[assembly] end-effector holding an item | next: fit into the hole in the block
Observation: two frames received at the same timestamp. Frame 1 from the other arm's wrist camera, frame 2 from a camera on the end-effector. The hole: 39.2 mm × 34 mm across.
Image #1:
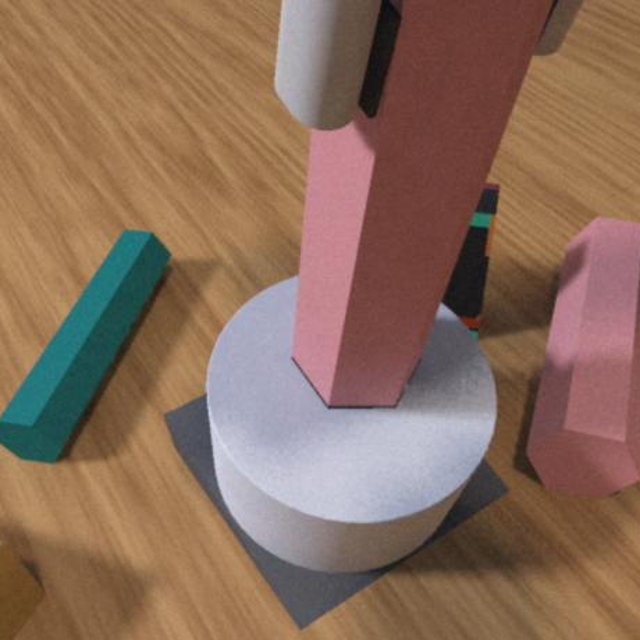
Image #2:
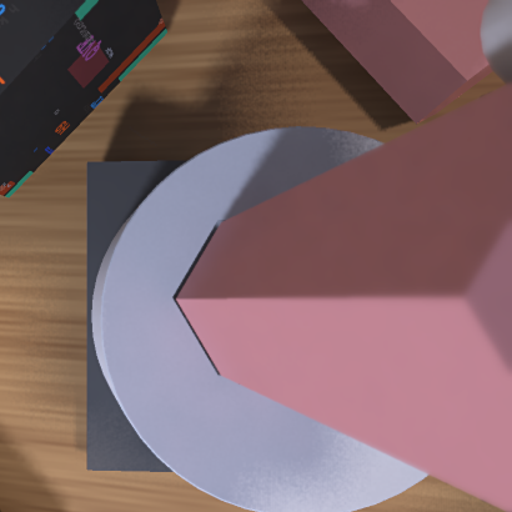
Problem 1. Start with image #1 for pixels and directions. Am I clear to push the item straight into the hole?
Yes. It's lined up and straight, so slide it straight in.
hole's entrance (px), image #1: [357, 358]
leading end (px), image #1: [357, 356]
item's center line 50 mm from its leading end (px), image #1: [384, 240]
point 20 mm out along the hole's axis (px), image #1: [366, 319]
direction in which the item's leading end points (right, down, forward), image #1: [-0.16, 0.47, 0.87]
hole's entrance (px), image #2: [264, 297]
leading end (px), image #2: [266, 299]
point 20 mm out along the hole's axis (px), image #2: [291, 297]
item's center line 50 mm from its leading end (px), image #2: [354, 298]
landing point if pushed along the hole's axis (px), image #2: [264, 299]
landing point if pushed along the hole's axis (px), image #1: [356, 359]

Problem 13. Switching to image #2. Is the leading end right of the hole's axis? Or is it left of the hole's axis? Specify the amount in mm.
right, 0.1 mm

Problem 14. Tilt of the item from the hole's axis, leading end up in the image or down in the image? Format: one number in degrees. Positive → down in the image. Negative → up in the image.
0

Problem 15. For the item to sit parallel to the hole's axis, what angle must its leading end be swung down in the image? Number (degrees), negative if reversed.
0
